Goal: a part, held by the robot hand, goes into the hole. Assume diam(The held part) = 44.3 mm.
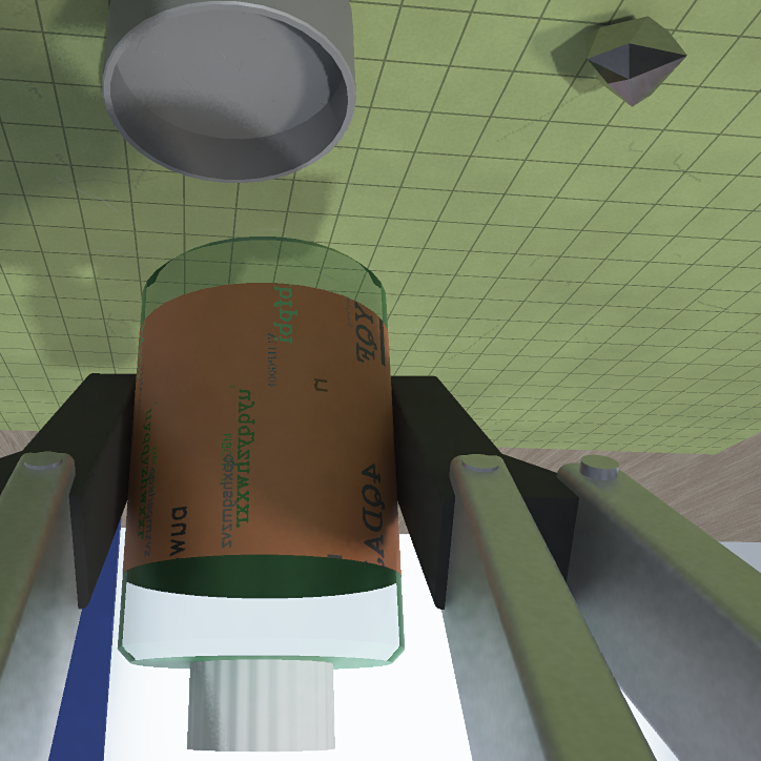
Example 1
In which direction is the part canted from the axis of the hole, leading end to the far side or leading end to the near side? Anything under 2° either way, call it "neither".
neither
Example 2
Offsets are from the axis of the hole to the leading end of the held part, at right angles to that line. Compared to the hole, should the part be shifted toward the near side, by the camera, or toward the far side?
Toward the far side, 8.3 mm.
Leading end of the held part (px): [264, 297]
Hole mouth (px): [230, 106]
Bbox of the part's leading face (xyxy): [154, 236, 374, 344]
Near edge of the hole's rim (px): [229, 10]
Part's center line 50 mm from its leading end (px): [262, 571]
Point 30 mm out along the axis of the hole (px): [226, 224]
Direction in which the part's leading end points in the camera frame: [0.00, -0.93, 0.36]
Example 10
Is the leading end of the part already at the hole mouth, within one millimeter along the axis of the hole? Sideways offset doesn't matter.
No
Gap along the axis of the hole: 50.9 mm
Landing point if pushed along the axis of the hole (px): [266, 79]
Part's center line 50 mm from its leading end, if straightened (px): [262, 571]
